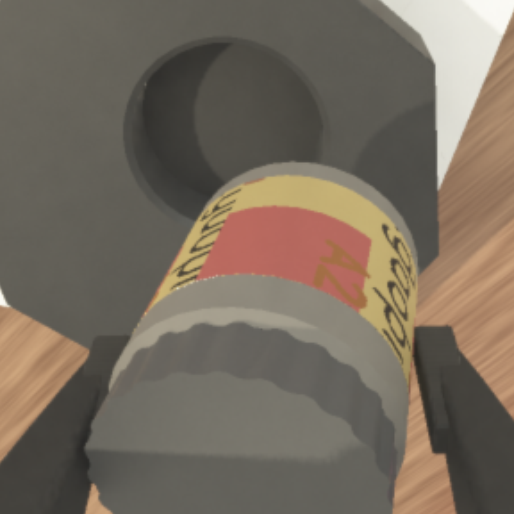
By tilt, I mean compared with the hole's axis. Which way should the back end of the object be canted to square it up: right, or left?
It should be canted right.
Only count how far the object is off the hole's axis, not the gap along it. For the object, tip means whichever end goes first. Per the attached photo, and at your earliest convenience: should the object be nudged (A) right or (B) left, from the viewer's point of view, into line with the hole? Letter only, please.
B
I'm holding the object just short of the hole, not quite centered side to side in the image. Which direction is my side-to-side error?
Rightward.
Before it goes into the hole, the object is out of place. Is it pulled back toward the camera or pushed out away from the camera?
Pushed out
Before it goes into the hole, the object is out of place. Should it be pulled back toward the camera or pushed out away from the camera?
Pulled back
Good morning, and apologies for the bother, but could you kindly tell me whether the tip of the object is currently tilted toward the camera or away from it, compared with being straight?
Toward
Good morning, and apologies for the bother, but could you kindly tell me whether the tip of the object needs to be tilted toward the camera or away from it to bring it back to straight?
Away
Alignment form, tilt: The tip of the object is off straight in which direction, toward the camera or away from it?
The tip is off straight by 2° toward the camera.
